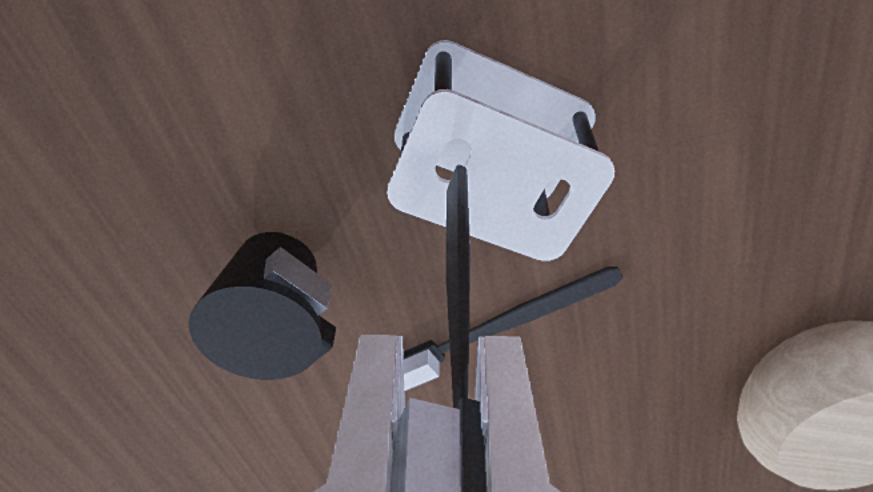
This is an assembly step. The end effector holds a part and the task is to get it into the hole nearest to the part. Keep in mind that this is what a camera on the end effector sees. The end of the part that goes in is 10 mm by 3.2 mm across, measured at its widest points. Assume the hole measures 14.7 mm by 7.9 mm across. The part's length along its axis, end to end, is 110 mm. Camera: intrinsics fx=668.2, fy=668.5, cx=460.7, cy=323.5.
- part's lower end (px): (456, 174)
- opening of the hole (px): (453, 161)
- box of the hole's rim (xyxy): [434, 138, 471, 183]
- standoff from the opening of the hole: 9.9 mm
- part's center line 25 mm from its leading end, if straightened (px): (457, 226)
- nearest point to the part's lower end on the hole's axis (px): (453, 179)
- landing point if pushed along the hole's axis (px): (456, 155)
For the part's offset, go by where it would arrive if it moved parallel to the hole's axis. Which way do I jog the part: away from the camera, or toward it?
away
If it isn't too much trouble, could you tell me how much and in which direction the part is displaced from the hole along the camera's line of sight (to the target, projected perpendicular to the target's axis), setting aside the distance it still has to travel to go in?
1.7 mm toward the camera
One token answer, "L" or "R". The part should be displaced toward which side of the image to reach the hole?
L
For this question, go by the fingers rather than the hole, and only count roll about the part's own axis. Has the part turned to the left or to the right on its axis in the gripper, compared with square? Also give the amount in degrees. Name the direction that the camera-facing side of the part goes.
right, 19 degrees
